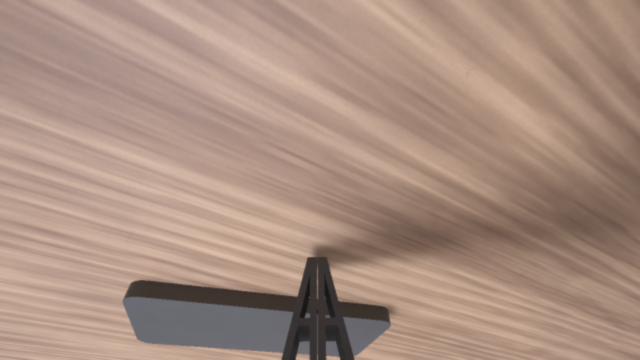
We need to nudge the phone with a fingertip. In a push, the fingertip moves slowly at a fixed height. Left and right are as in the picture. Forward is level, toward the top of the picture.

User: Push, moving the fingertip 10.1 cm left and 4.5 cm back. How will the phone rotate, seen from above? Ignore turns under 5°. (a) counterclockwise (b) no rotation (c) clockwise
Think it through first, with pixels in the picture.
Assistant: The push goes from (317, 267) to (132, 311).
In the picture, it goes mostly left.
The center of mass is at (261, 325).
The push's line passes above the center of mass.
Pushing left, above the center of mass, turns it counterclockwise.
Answer: a
